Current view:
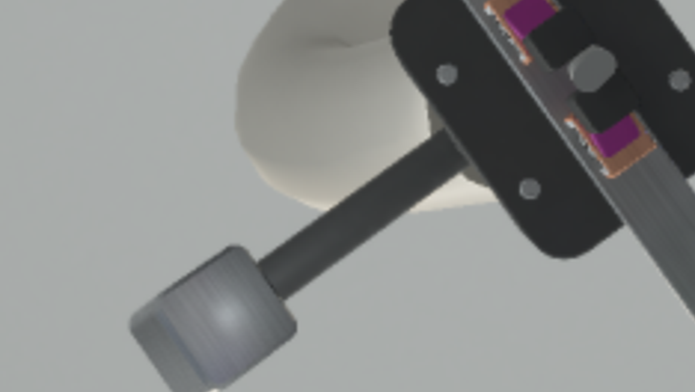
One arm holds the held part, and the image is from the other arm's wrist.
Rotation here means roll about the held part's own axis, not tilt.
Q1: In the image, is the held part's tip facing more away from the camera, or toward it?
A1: Toward
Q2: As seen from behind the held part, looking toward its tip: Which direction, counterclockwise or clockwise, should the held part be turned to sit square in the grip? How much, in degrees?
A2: 10° counterclockwise
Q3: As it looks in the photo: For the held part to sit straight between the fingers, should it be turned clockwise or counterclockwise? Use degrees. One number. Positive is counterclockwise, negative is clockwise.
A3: -10
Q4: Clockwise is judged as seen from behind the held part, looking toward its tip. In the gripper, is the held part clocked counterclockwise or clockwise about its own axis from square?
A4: Clockwise
